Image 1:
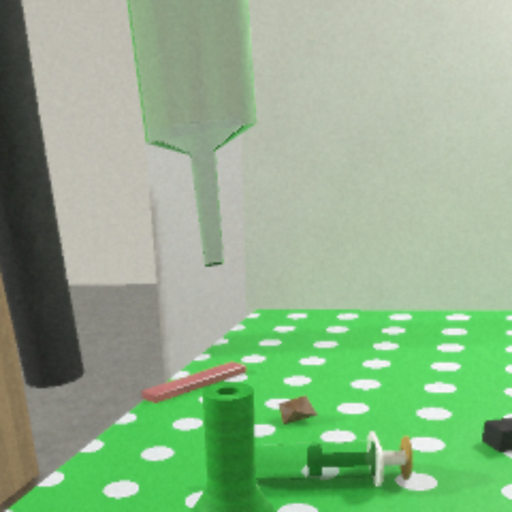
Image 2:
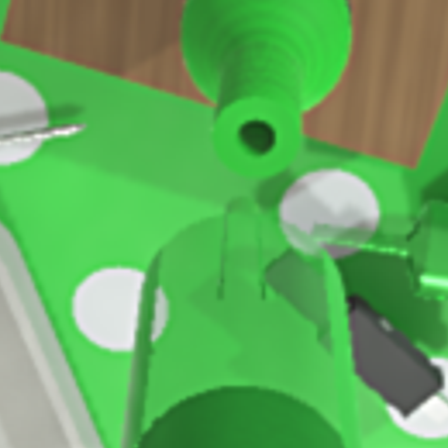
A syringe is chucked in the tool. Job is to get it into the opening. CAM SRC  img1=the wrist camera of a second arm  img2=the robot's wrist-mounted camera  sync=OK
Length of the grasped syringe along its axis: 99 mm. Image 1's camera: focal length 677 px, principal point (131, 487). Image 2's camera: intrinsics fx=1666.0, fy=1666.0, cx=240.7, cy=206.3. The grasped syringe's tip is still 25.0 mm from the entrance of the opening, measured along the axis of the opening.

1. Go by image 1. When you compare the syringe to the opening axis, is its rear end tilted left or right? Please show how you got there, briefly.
Leading end at (214, 264)
30 mm back along its center line: (194, 73)
If it were straight, that would be at (206, 71)
The difference has a component of 11.5 px left
At about 6.25 px/mm, that's 11.5 / 6.25 = 1.8 mm
Its rear end leans asin(1.8 / 30) = 3° that way, so its leading end points right
Answer: left
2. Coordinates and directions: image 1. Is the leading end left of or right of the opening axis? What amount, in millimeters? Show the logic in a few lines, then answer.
Leading end at (214, 264), opening at (228, 390)
Gap along the axis ≈ 25.0 mm
Pushed straight in, it lands at (219, 395)
Its miss has a component of 8.4 px left
Scale that way ≈ 5.07 px/mm
Offset = 8.4 / 5.07 = 1.7 mm
Answer: left, 1.7 mm
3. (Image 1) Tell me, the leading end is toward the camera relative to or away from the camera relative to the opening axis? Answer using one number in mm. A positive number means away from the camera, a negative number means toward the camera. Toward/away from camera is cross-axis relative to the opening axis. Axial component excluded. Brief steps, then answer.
Image 1: leading end at (214, 264), opening at (228, 390)
Image 2: leading end at (242, 211), opening at (256, 138)
Let g be the gap along the axis, d the offset away from image 1's camera, and s the offset to the right in image 1
s ≈ -1.6 mm
In image 1 it looks 22.9 mm out along the axis: 0.94 g + 0.33 d = 22.9
In image 2 it looks -0.8 mm across the axis (right is positive): 0.8 d - 0.61 s = -0.8
Solving: g = 25.1 mm, d = -2.2 mm
Answer: -2.2
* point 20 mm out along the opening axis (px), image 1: (224, 289)
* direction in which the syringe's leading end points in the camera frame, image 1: [0.16, 0.89, 0.44]
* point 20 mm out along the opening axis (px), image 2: (249, 214)
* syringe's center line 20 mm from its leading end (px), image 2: (241, 300)
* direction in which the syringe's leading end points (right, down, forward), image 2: [0.00, -0.40, 0.92]
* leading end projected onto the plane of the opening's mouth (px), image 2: (251, 116)
